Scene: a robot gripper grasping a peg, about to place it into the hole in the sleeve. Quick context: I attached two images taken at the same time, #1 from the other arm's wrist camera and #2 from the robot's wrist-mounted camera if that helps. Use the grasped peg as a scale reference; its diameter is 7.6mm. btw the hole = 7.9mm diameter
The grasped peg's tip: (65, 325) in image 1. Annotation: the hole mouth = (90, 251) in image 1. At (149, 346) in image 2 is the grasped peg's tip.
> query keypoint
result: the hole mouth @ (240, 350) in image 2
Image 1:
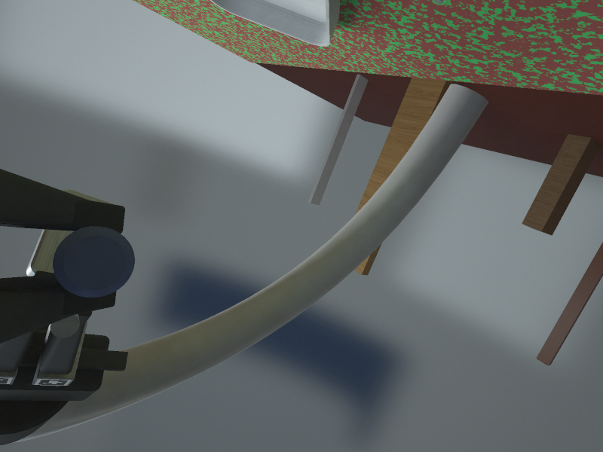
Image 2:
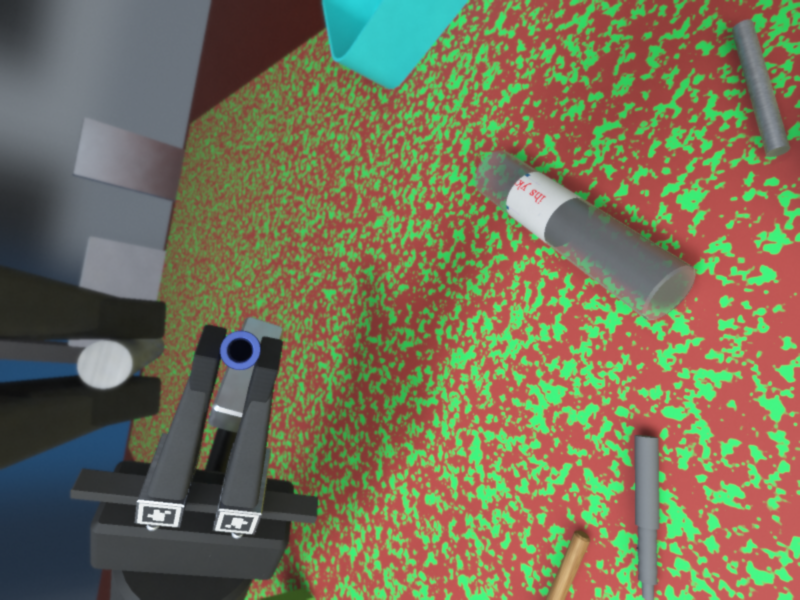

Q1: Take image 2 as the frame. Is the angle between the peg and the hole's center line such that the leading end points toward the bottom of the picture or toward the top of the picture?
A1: Up

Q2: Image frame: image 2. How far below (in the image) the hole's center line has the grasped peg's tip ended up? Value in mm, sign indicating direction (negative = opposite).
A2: -0.9

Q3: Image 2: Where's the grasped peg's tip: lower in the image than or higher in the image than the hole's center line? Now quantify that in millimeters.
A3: Higher, 0.9 mm

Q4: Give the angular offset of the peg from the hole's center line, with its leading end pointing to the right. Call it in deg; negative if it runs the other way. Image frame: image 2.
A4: -4

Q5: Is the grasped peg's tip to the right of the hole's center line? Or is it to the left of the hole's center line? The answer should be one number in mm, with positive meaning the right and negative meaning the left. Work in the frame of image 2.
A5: -24.0

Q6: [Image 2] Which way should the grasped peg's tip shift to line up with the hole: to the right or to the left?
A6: Right

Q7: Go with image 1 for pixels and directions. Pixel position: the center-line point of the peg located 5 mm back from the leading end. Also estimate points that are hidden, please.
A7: (65, 320)

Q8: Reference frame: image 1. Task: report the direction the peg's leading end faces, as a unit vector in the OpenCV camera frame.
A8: [0.56, 0.08, -0.83]

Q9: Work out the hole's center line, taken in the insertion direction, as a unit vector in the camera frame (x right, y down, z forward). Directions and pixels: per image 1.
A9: [0.53, 0.00, -0.85]

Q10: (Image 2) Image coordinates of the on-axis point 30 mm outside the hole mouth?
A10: (239, 349)

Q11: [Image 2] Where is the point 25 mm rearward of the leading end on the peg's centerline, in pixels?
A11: (136, 351)

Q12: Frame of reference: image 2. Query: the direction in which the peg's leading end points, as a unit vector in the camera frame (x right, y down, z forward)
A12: [-0.37, 0.04, 0.93]

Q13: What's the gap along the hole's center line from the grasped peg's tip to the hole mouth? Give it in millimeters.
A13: Unclear from this far: probably 2 to 19 mm. A closer look would settle it.

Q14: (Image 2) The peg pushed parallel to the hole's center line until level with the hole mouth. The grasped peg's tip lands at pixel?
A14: (155, 347)

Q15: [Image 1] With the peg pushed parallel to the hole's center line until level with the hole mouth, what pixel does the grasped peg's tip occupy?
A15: (64, 334)

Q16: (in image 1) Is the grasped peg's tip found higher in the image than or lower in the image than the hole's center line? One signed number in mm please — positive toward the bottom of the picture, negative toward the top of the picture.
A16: +23.2

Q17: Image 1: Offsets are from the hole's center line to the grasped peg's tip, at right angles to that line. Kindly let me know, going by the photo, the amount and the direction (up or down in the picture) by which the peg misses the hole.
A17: Down, 23.2 mm
